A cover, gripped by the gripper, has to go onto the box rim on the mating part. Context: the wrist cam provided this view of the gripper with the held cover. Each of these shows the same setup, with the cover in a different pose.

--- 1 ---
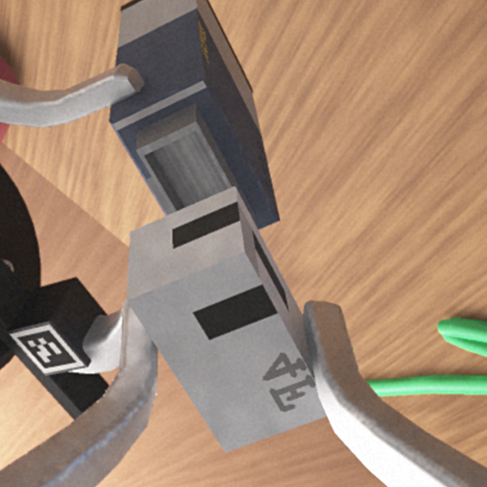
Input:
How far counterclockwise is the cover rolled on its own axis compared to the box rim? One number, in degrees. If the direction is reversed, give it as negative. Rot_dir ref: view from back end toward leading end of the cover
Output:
-1

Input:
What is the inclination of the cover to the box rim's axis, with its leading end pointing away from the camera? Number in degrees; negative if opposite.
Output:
0

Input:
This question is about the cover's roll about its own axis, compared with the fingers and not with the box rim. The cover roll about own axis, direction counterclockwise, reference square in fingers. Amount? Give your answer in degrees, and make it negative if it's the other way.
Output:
+29

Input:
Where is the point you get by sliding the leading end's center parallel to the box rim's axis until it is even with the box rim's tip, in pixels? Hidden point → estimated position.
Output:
(217, 202)

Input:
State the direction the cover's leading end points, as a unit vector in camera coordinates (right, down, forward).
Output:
[0.00, -0.54, 0.84]

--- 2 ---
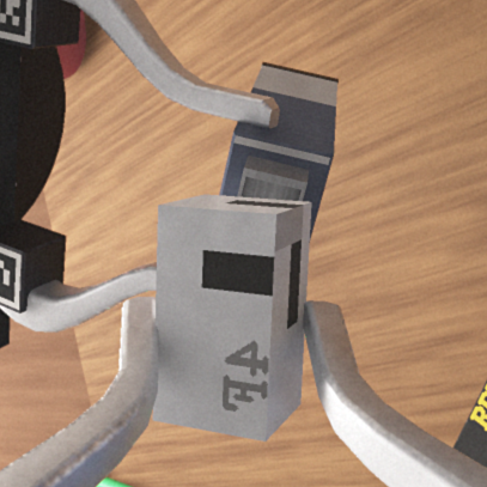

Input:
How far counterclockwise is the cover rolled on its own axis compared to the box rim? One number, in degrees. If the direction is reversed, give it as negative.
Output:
+13

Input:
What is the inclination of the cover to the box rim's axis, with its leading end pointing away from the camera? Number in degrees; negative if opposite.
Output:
+11

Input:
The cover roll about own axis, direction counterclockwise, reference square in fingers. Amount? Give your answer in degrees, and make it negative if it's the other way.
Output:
0

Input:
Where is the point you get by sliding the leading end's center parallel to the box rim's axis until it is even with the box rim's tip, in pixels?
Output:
(267, 231)

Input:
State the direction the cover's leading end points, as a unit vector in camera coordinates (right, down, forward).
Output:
[0.42, -0.14, 0.90]

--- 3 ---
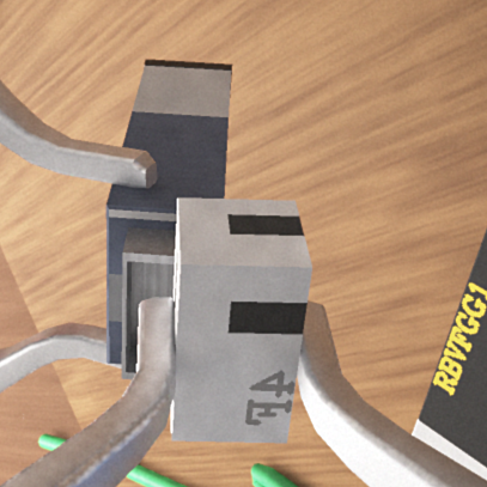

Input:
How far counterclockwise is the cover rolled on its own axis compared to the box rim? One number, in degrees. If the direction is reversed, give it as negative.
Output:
0

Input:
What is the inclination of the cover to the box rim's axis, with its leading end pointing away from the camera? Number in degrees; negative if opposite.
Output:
0

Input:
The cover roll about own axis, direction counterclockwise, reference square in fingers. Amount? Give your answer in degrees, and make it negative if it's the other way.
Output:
0

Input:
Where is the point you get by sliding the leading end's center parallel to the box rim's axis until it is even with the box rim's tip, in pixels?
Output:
(229, 276)

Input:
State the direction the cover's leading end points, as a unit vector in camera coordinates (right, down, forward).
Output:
[0.00, -0.54, 0.84]

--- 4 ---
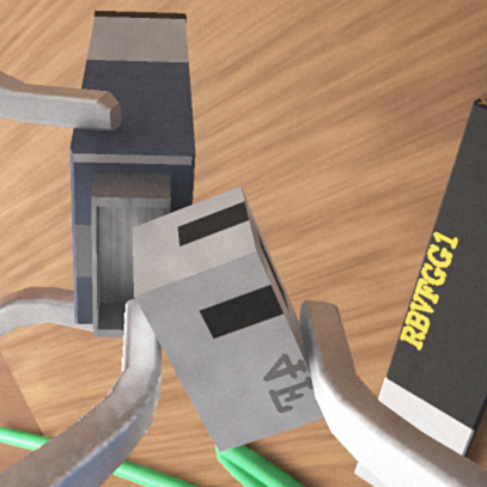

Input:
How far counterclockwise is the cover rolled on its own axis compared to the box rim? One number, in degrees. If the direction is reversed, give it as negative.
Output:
+25

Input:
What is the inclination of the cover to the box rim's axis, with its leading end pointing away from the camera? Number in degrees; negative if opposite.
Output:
0

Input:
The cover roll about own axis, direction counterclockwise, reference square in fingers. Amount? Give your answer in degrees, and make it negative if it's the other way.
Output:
+25

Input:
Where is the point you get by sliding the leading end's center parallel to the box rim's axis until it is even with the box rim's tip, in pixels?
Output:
(223, 284)

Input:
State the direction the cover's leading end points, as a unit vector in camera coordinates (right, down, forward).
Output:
[-0.04, -0.54, 0.84]

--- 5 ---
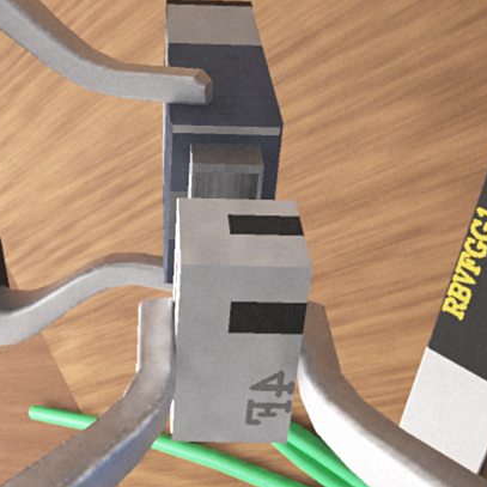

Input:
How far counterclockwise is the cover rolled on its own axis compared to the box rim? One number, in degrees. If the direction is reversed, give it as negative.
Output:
0

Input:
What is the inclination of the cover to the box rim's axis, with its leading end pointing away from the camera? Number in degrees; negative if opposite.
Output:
0

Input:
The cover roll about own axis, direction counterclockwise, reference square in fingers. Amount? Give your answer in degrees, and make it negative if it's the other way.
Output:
0

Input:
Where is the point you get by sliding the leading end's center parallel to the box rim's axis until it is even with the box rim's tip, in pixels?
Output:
(222, 232)

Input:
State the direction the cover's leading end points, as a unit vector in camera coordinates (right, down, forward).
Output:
[0.00, -0.54, 0.84]

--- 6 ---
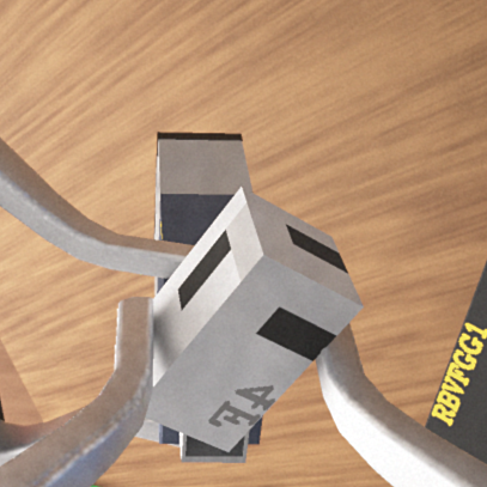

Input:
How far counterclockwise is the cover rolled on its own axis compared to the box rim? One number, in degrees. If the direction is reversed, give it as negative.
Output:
-32

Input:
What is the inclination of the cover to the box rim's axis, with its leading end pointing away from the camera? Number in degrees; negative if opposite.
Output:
-1

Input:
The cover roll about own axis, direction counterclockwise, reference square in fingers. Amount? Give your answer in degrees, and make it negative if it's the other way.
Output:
-32

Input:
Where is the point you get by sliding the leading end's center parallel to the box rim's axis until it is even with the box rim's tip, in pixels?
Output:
(225, 282)

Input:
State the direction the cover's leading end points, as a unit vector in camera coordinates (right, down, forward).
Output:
[-0.09, -0.55, 0.83]

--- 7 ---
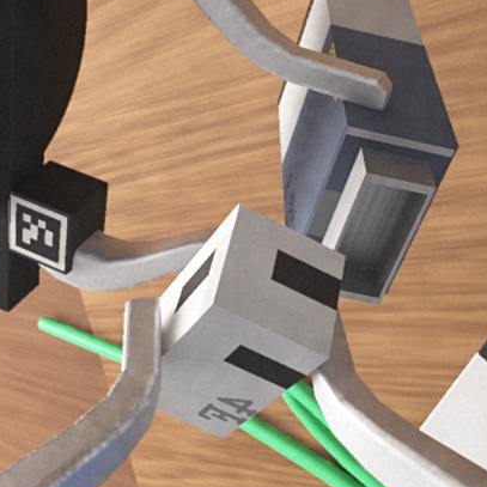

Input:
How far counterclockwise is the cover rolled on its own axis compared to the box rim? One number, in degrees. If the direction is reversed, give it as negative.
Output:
-14

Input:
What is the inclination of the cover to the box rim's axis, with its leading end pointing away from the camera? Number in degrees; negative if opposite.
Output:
-11

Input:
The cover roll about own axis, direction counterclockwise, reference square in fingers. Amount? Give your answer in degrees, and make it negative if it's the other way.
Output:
-21

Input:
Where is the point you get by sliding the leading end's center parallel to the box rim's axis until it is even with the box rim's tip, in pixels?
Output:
(243, 221)

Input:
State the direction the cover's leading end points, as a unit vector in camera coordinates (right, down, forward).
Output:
[0.25, -0.76, 0.60]
